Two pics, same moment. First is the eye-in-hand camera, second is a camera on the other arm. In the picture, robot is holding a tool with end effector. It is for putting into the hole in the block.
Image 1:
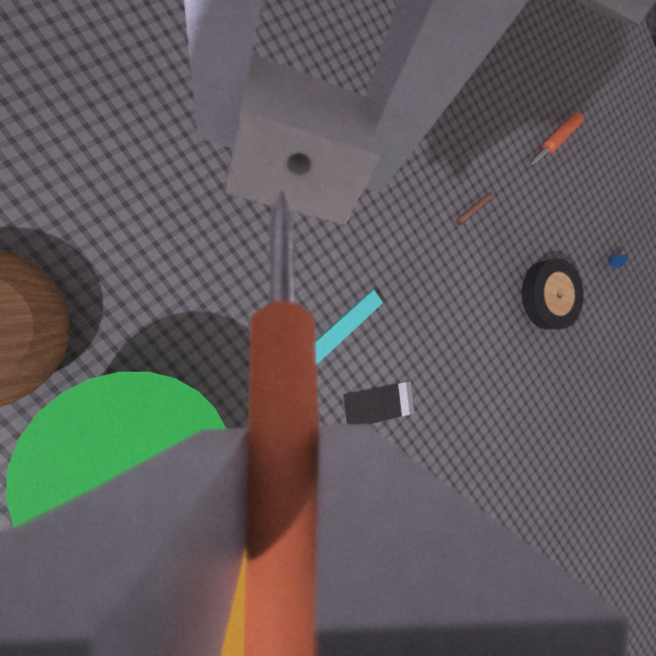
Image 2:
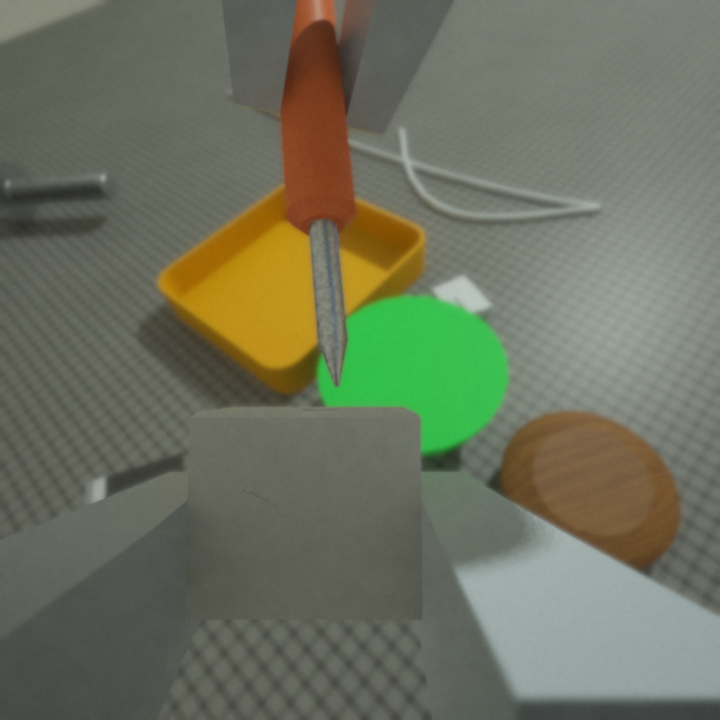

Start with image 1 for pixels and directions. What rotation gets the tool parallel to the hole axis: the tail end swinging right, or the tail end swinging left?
Left
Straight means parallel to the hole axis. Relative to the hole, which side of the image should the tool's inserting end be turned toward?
Right
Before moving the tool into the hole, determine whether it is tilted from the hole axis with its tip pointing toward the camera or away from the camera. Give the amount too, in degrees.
Toward, 14°
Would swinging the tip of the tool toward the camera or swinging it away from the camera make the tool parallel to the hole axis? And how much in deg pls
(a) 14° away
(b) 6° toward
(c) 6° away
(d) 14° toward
a
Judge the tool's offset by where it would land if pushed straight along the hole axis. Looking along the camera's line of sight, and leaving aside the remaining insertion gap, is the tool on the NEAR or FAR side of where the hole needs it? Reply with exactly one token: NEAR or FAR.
FAR
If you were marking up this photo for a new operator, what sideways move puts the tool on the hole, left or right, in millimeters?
Right, 3 mm
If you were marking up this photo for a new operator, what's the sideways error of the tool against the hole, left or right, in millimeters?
Left, 3 mm
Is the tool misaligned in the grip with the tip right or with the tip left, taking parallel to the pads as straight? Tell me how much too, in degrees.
Left, 1°
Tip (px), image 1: [281, 191]
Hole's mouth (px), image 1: [299, 167]
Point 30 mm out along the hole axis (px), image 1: [297, 287]
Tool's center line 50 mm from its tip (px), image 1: [284, 467]
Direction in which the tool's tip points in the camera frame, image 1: [-0.05, -0.93, 0.37]
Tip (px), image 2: [336, 386]
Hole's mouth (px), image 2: [317, 409]
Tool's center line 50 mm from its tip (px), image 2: [310, 91]
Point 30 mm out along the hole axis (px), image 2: [319, 177]
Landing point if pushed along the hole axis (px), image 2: [336, 408]
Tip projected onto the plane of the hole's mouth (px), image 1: [281, 181]
